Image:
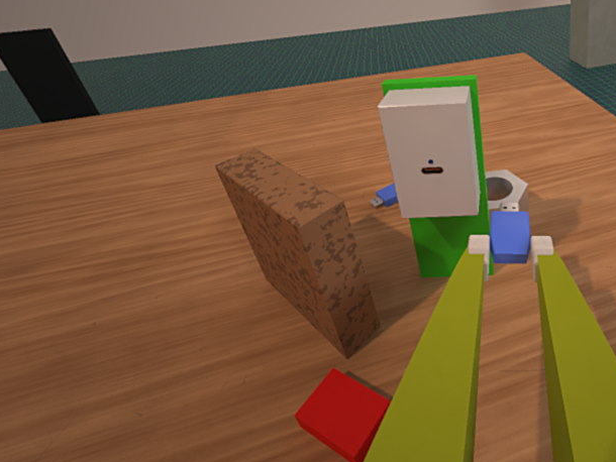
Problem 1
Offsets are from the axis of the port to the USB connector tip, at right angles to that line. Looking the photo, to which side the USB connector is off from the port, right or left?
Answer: Right
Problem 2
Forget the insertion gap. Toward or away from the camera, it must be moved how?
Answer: Toward the camera
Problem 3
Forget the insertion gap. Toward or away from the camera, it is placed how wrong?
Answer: Too far away from the camera
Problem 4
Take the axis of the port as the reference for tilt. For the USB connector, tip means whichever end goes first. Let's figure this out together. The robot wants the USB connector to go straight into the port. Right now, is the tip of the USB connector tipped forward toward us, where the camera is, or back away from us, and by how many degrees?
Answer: Forward toward us, 4 degrees.
